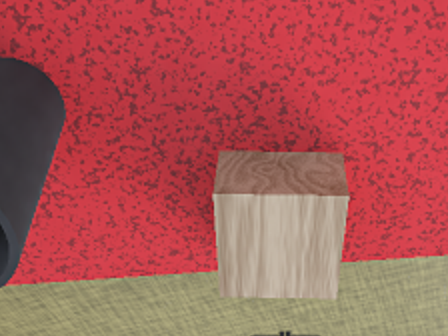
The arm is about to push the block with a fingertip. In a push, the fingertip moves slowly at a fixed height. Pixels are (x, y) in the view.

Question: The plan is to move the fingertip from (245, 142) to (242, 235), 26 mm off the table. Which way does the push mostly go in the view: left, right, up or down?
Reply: down

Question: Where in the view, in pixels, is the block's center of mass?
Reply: (279, 226)

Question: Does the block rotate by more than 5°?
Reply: Yes
